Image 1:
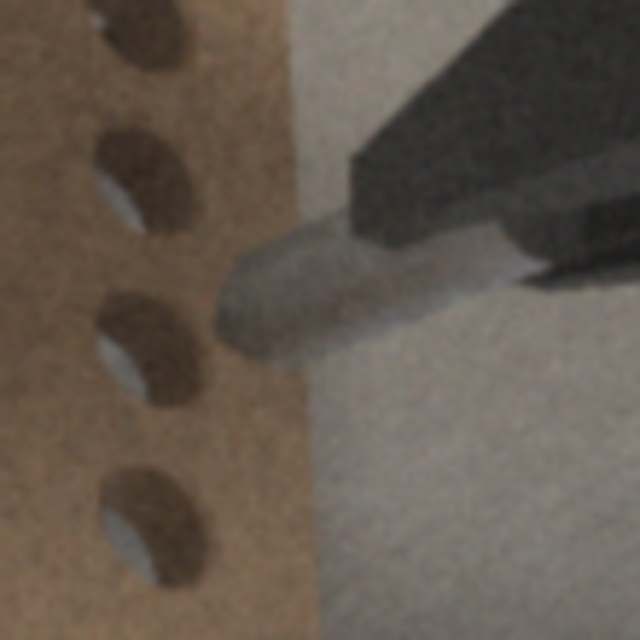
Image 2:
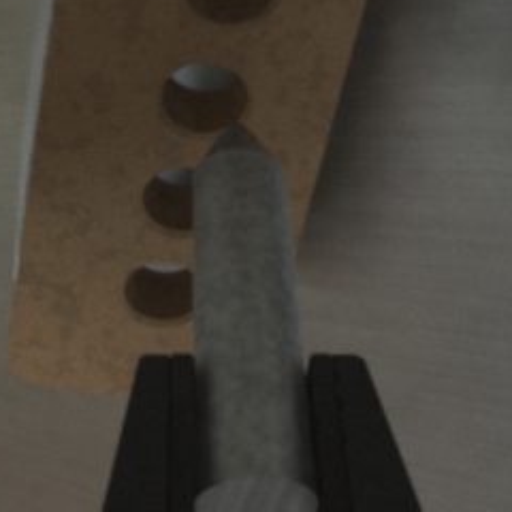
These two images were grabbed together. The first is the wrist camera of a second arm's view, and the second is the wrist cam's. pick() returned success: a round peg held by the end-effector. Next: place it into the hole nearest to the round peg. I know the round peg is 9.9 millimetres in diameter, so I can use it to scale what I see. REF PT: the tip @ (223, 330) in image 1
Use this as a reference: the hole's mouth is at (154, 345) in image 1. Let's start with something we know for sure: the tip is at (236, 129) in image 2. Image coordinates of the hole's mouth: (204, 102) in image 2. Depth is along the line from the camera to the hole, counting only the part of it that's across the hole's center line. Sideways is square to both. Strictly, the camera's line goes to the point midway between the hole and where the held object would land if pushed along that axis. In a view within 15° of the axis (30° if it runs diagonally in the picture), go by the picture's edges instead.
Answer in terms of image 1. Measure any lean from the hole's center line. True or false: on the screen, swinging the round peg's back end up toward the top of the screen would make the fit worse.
False
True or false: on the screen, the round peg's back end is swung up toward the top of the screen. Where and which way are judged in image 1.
False
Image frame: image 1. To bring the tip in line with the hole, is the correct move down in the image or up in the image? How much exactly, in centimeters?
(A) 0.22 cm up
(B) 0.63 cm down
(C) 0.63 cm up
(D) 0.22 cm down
A
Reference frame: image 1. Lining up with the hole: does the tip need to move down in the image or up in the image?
up
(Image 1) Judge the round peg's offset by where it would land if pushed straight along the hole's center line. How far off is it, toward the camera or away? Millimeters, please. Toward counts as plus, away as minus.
-2.9 mm
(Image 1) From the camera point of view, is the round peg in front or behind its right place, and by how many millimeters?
Behind, 2.9 mm
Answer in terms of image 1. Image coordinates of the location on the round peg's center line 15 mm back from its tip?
(354, 274)
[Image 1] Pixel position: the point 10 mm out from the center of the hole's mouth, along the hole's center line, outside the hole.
(232, 287)
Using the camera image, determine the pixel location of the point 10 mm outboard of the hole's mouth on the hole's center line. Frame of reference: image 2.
(202, 170)
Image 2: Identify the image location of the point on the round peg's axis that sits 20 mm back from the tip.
(246, 316)
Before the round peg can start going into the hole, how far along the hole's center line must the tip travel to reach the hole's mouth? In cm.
0.40 cm
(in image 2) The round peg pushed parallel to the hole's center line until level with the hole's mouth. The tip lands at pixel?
(236, 103)
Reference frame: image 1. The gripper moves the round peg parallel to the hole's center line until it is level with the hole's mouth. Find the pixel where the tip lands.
(191, 353)
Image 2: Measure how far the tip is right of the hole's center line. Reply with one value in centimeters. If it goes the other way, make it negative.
0.36
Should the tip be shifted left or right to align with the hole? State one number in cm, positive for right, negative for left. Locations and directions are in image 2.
-0.36
